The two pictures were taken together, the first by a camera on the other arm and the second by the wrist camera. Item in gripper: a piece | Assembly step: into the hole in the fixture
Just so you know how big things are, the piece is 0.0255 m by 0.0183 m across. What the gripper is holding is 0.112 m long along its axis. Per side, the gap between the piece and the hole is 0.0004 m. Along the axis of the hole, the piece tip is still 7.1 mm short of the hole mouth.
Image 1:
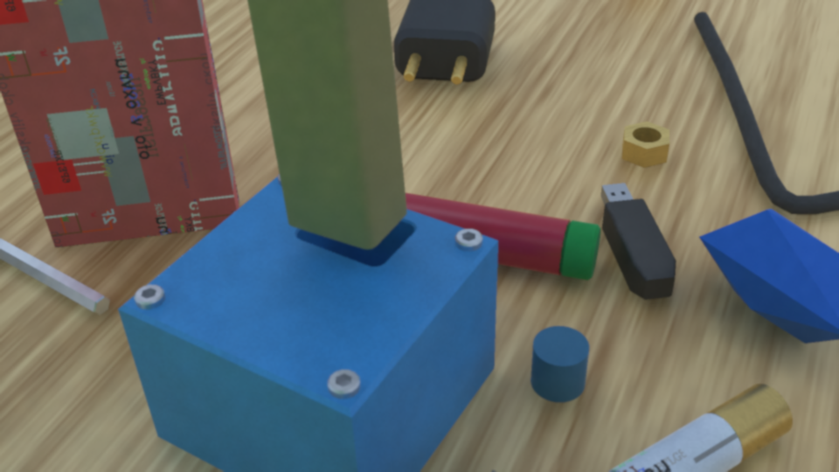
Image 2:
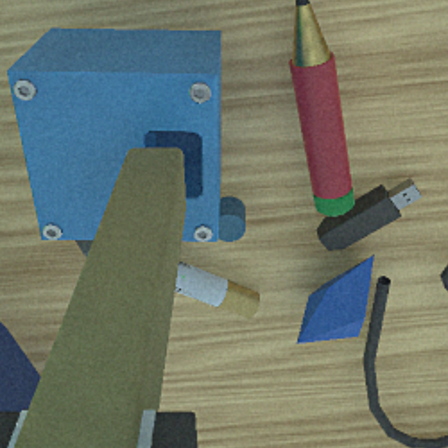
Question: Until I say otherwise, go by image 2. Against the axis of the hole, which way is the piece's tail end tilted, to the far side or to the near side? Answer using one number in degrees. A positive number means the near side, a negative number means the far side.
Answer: 3

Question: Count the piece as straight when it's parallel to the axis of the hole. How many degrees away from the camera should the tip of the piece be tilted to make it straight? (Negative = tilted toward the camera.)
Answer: -3°

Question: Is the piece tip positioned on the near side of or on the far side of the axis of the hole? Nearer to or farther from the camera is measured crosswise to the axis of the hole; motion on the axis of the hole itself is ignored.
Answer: Far side

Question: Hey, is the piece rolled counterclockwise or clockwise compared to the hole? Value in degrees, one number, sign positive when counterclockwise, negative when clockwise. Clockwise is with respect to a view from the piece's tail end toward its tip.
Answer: 1

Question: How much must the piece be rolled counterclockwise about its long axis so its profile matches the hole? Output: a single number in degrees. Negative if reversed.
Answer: -1

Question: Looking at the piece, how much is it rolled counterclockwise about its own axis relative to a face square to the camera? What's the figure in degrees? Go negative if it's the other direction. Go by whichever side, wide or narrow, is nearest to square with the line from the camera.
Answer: 16
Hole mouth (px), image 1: (355, 230)
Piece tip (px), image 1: (348, 220)
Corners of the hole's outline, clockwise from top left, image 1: (292, 235), (334, 196), (418, 225), (378, 267)
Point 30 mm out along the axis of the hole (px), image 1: (346, 131)
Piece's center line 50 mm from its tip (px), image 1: (322, 33)
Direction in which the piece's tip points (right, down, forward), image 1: [0.06, 0.80, 0.60]
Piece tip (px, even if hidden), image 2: (157, 181)
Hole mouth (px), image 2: (173, 166)
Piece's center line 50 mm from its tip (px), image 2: (133, 278)
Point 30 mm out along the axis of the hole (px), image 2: (163, 218)
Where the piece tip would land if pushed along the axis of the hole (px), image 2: (160, 170)
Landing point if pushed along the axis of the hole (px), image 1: (350, 242)
